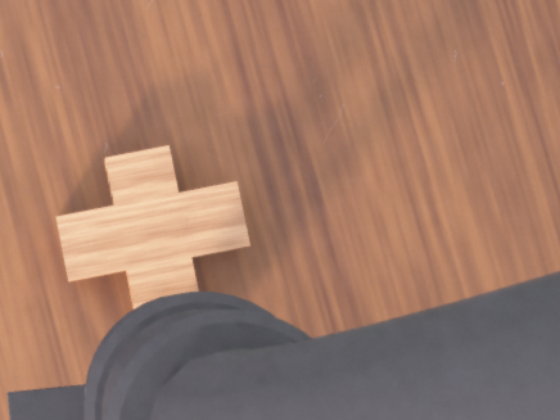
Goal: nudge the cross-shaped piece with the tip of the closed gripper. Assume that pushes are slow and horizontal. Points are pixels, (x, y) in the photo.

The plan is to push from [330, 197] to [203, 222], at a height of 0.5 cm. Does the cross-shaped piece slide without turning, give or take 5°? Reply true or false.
true
